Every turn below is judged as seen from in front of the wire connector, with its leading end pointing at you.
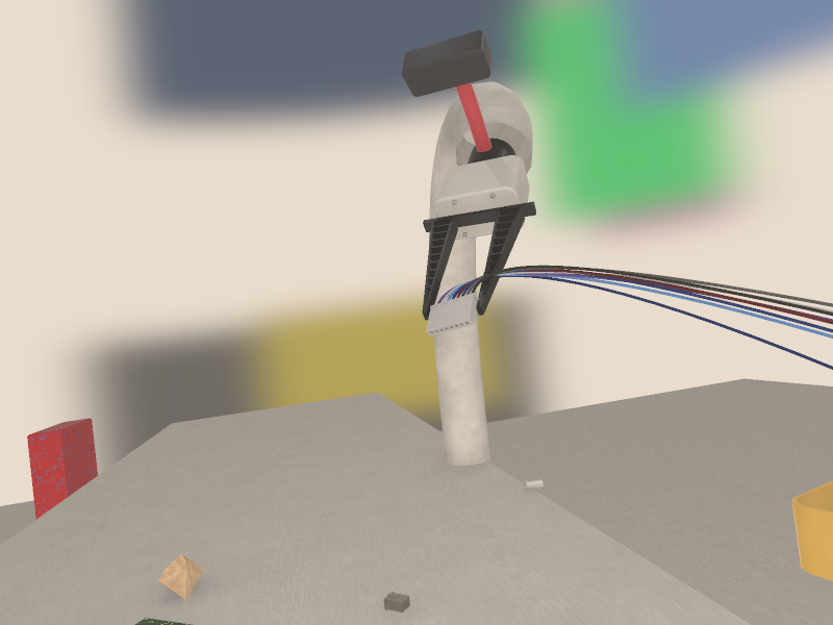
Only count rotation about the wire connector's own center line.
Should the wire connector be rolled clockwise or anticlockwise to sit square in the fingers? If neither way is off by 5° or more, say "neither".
clockwise
